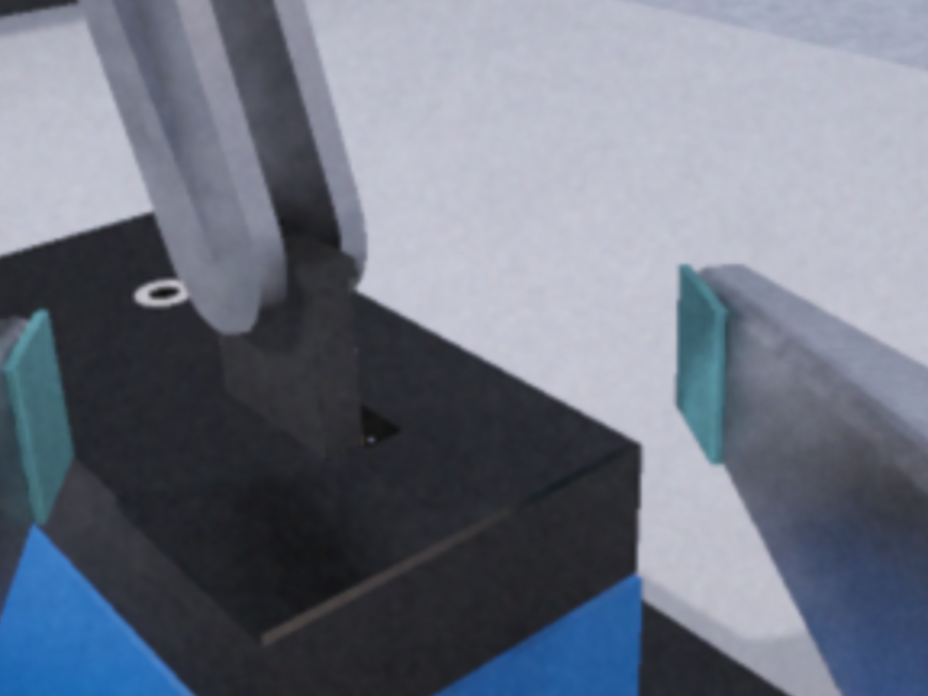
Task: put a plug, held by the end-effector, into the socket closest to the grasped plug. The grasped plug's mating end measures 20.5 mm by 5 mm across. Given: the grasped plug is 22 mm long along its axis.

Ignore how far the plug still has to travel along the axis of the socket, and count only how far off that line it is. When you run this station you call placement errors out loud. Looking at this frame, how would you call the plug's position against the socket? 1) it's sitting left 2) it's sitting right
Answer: 1
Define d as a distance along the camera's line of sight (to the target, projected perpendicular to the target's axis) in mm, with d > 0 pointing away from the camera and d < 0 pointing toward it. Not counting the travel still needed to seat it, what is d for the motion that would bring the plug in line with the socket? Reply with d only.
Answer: 14
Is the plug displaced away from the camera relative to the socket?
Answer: No
